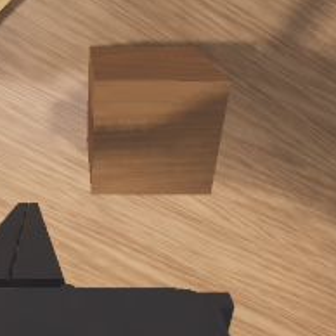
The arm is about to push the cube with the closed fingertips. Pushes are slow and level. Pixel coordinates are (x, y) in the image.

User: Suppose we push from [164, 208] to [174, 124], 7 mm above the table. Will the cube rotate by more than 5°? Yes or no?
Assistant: Yes
